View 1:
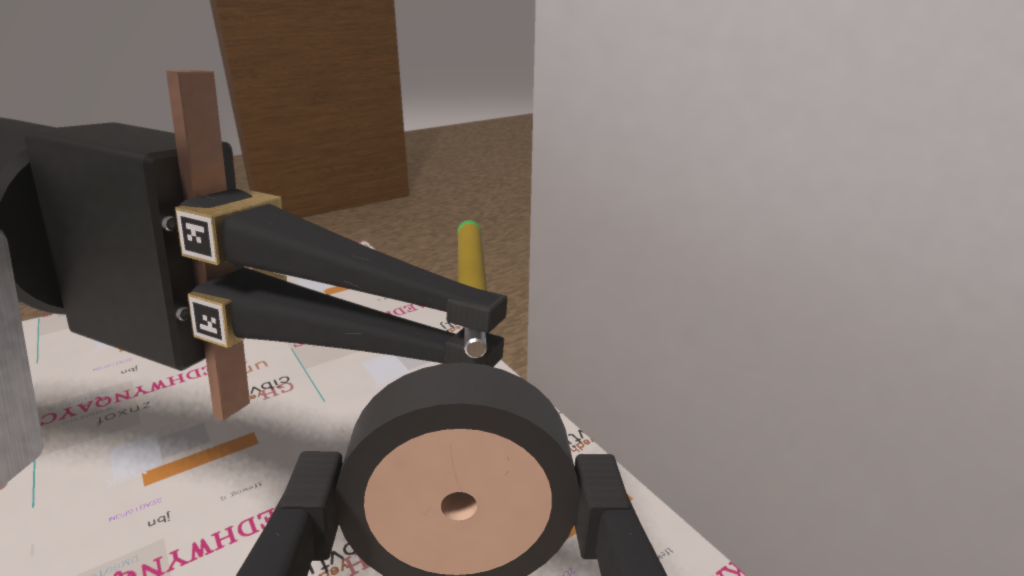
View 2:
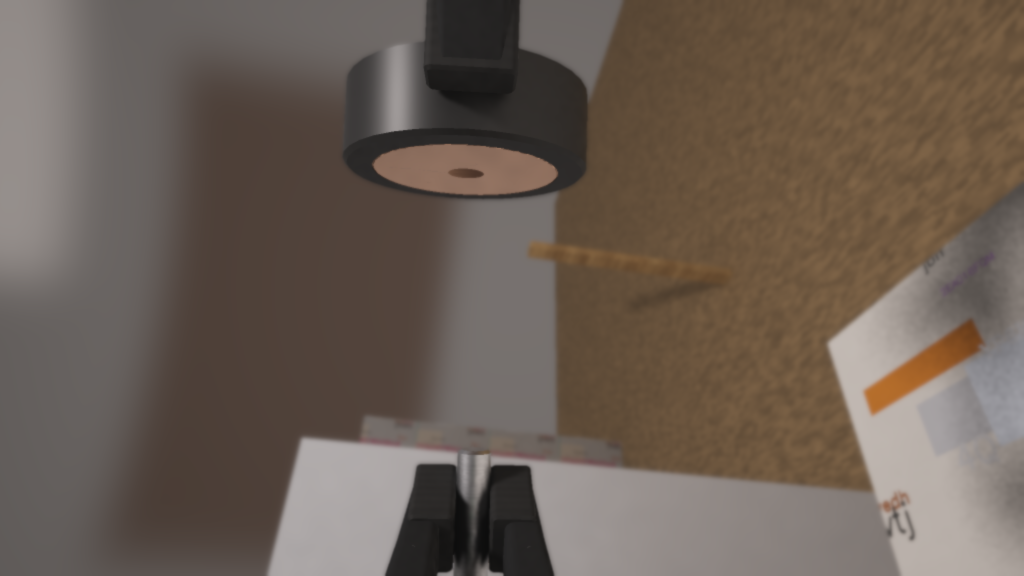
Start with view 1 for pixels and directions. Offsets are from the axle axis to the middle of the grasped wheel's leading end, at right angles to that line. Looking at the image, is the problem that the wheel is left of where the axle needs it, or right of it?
It's left of it.
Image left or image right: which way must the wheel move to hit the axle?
Image right
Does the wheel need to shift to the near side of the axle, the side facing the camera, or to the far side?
far
